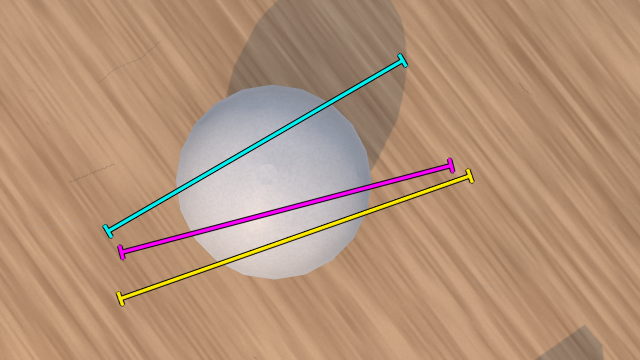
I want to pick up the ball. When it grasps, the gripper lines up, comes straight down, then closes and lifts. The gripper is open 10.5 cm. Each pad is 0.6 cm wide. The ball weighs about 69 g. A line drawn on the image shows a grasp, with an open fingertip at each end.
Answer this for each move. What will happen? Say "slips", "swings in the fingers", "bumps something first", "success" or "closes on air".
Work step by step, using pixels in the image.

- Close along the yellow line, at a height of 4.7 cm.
Open fingertips: [120, 298] and [469, 175]
Way in: clear.
The fingers overlap it by 0.8 cm from their tips.
They meet a corner or a slope.
That's too steep for friction to hold.
Answer: slips
